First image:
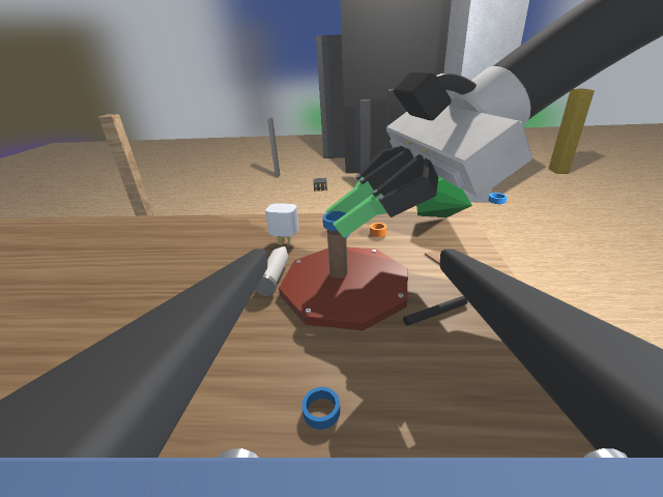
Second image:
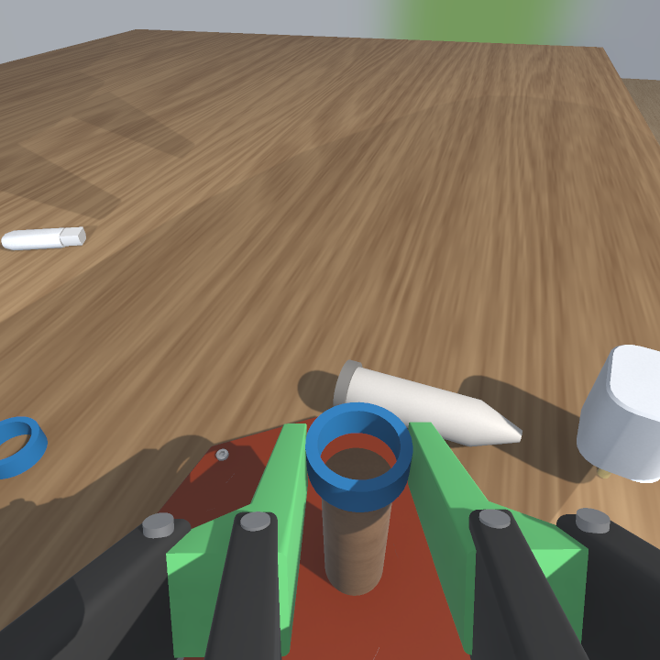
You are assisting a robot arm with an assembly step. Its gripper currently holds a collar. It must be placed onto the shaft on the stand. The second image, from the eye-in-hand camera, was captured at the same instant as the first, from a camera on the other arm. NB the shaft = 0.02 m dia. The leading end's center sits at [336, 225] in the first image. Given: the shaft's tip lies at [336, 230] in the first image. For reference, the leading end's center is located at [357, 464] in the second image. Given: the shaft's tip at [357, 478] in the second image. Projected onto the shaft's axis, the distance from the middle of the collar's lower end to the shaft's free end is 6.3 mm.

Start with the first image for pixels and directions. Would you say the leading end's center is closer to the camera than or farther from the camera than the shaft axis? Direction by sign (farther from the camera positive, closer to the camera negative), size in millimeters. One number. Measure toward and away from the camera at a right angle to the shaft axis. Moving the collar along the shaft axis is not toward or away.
0.0
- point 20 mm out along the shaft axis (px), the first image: [335, 212]
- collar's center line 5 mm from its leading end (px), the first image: [335, 220]
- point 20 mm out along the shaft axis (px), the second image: [359, 433]
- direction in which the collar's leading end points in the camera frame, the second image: [0.01, 0.76, 0.65]
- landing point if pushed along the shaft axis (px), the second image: [357, 478]
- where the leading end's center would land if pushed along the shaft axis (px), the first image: [336, 230]
